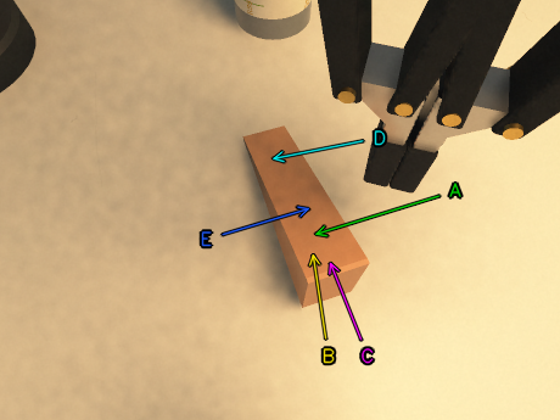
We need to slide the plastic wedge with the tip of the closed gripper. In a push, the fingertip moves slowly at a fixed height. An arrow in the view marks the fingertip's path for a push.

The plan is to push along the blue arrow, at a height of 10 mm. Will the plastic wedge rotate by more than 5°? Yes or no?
Yes
